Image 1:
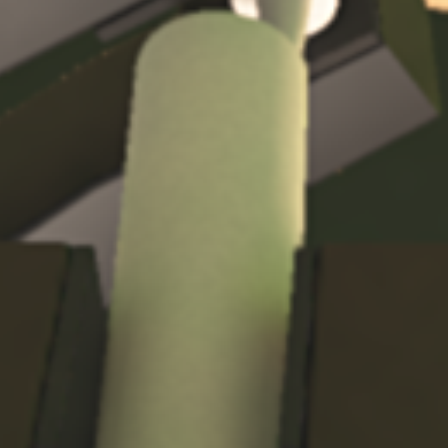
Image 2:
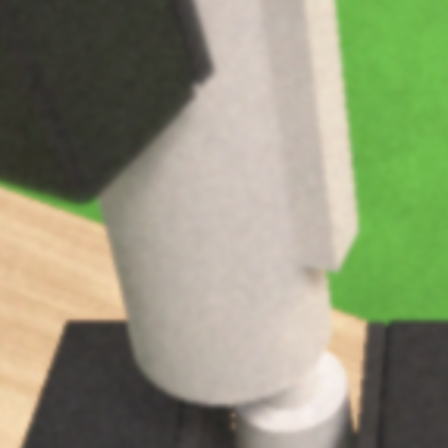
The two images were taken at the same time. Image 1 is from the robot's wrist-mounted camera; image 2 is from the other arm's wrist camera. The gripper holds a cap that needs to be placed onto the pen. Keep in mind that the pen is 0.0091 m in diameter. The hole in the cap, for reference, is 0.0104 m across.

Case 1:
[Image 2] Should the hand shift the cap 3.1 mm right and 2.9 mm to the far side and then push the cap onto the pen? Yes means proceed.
No. Swing the cap's rear end 2° to the near side, pivoting on its leading end. Then make that move, and push it straight on.
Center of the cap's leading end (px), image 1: [222, 74]
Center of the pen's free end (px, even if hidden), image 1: [278, 75]
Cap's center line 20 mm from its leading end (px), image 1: [208, 268]
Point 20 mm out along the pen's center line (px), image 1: [262, 273]
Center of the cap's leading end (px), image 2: [233, 334]
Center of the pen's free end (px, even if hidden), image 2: [275, 300]
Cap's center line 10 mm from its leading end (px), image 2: [212, 219]
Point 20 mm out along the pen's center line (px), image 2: [240, 61]
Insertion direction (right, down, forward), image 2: [0.00, 0.61, 0.79]
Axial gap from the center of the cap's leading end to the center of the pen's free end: 0.4 mm
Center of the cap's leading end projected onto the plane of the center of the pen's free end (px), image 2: [234, 338]
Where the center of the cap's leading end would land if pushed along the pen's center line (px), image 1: [222, 70]
